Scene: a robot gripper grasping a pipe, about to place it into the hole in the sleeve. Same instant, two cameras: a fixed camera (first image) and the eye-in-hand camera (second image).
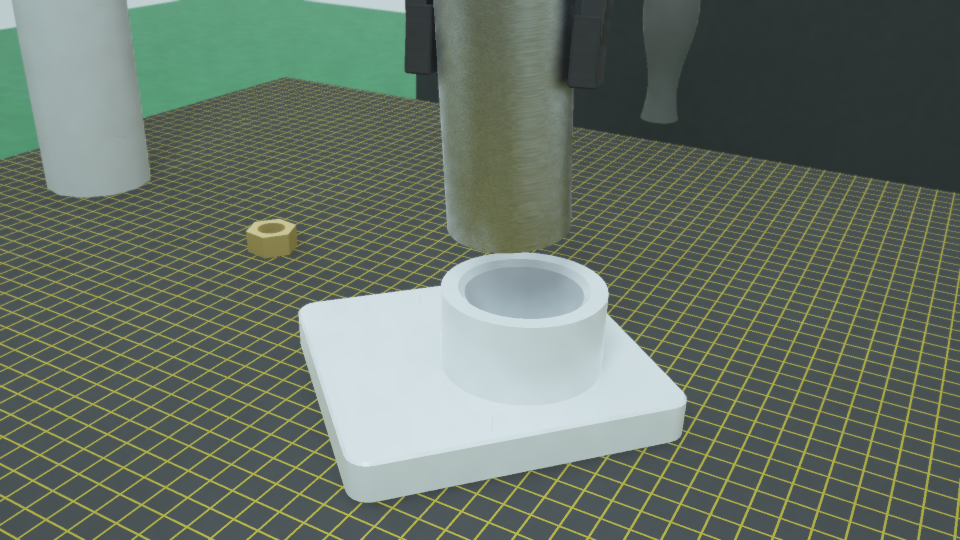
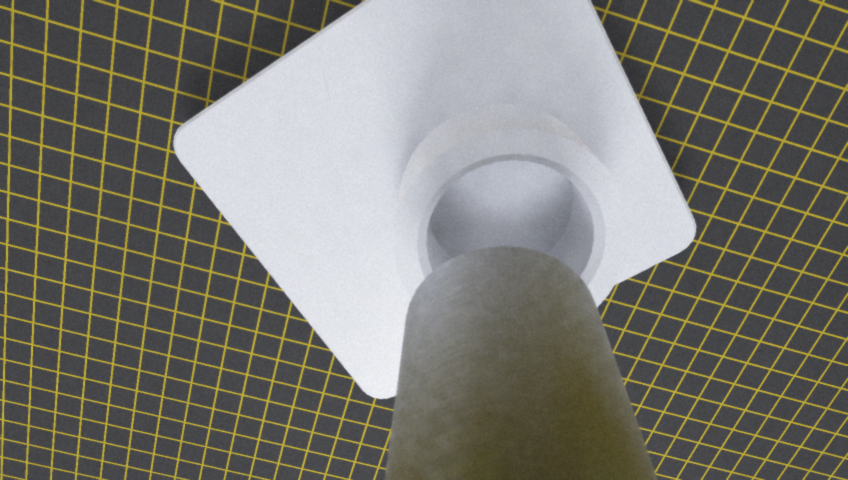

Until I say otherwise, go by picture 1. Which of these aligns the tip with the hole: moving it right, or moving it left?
Right

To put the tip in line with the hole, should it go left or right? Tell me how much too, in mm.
Right, 5.6 mm

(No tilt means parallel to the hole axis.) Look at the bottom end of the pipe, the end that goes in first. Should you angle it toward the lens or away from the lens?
toward

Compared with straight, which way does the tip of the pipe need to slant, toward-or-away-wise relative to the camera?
Toward the camera

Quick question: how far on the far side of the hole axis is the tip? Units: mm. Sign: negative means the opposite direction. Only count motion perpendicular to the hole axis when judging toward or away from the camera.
-6.4

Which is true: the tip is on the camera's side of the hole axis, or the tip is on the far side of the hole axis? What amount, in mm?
Camera's side, 6.4 mm

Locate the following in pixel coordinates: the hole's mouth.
[524, 286]

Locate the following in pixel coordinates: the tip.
[508, 223]

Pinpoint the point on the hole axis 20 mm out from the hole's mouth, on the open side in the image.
[527, 228]

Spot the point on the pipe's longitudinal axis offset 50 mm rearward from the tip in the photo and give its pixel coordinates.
[505, 57]

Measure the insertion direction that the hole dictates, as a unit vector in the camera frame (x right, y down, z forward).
[-0.02, 0.90, 0.43]

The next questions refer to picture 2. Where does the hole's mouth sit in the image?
[510, 245]

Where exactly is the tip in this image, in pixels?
[500, 329]

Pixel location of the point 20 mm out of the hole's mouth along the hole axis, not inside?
[523, 286]

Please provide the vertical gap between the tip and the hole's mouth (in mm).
24.0 mm

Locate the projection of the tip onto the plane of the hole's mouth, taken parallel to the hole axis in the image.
[489, 274]

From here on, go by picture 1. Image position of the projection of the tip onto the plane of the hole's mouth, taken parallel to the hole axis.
[506, 295]
